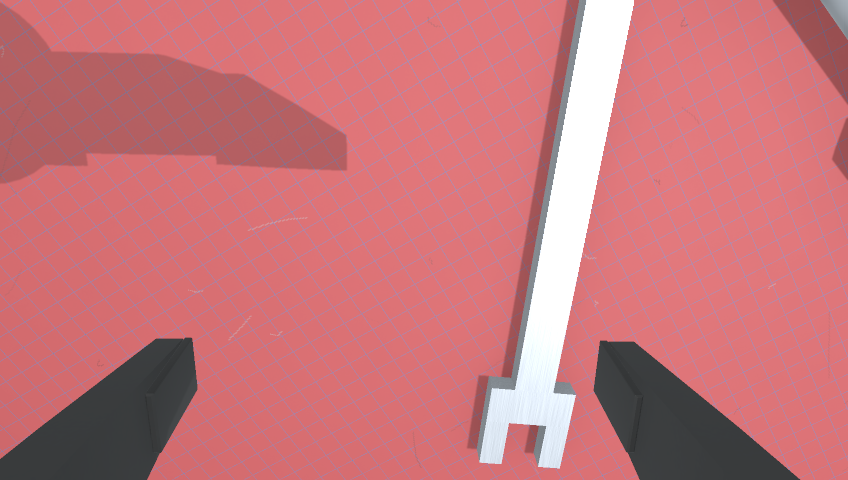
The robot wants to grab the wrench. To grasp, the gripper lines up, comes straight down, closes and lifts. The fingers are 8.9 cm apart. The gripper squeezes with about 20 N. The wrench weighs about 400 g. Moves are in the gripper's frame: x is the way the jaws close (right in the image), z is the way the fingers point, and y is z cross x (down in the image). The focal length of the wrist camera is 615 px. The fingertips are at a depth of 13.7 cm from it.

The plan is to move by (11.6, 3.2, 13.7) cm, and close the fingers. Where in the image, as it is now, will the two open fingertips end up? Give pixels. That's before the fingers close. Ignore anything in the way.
(556, 273) and (747, 275)

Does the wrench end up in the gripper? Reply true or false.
false

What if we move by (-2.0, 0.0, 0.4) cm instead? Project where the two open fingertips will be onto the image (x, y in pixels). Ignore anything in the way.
(108, 354) and (503, 356)

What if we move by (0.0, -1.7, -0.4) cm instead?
(181, 298) and (611, 302)

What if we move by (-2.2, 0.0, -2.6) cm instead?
(23, 437) and (519, 437)

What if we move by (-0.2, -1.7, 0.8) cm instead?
(190, 278) and (583, 282)
